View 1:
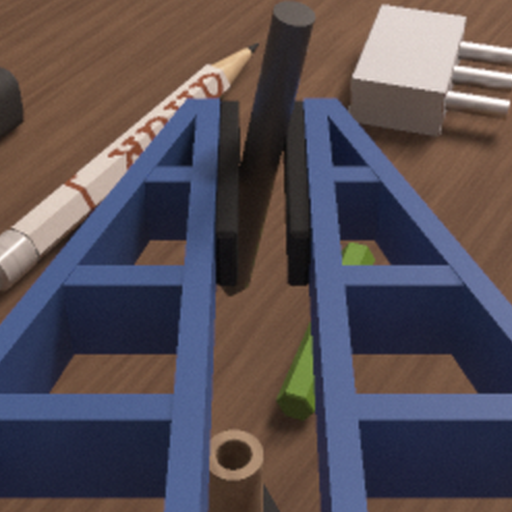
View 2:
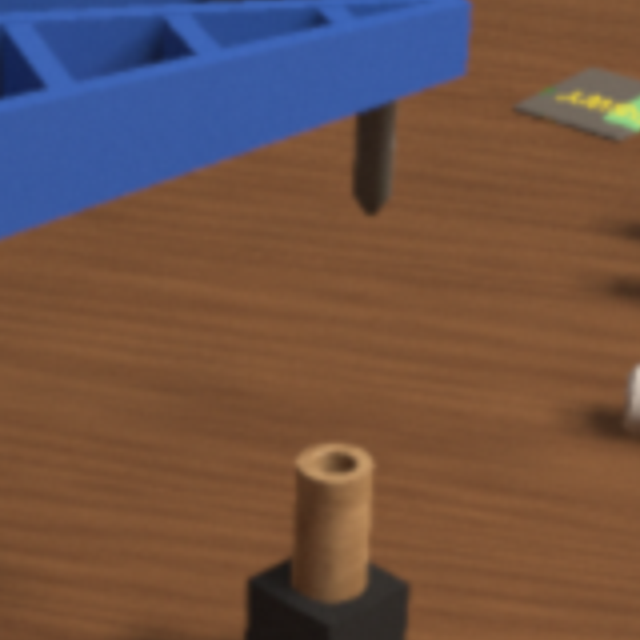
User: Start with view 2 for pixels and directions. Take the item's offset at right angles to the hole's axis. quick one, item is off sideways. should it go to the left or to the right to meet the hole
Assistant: to the left
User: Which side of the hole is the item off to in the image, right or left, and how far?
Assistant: Right, 2.3 mm
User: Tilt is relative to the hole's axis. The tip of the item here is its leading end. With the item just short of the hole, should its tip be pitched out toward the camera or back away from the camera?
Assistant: Out toward the camera
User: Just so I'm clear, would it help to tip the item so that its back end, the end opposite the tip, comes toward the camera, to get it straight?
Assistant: No
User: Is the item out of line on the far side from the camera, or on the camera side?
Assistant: On the far side from the camera, 1.0 mm.
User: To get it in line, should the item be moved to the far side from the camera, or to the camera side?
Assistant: To the camera side, 1.0 mm.
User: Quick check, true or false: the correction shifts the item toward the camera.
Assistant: True
